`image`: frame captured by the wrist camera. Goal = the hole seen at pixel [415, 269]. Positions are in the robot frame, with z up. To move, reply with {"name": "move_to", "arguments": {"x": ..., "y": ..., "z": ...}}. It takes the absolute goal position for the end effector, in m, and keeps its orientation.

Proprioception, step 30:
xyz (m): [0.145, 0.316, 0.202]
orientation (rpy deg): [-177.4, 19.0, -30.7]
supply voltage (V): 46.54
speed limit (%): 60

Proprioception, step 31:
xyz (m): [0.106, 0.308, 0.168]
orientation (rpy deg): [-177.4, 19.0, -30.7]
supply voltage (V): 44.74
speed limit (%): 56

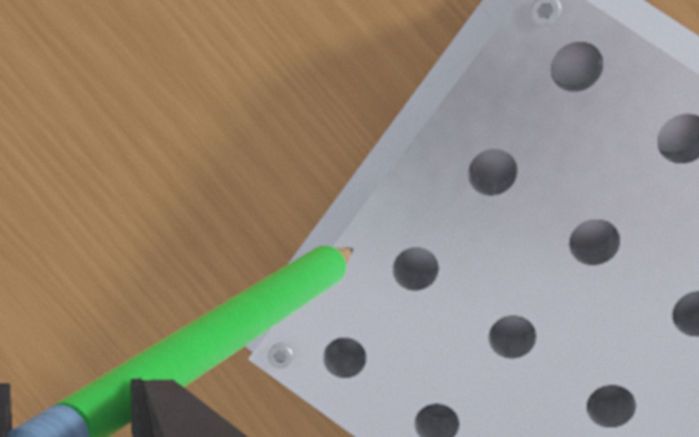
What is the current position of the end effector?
[0.106, 0.308, 0.168]
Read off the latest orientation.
[-177.4, 19.0, -30.7]
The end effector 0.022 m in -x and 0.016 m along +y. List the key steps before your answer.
Now at [0.106, 0.308, 0.168]
Move by [-0.022, 0.016, 0.000]
x: 0.106 - 0.022 = 0.084
y: 0.308 + 0.016 = 0.324
z: 0.168 + 0.000 = 0.168
So: {"name": "move_to", "arguments": {"x": 0.084, "y": 0.324, "z": 0.168}}
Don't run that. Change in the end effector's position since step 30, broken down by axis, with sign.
[-0.039, -0.008, -0.034]
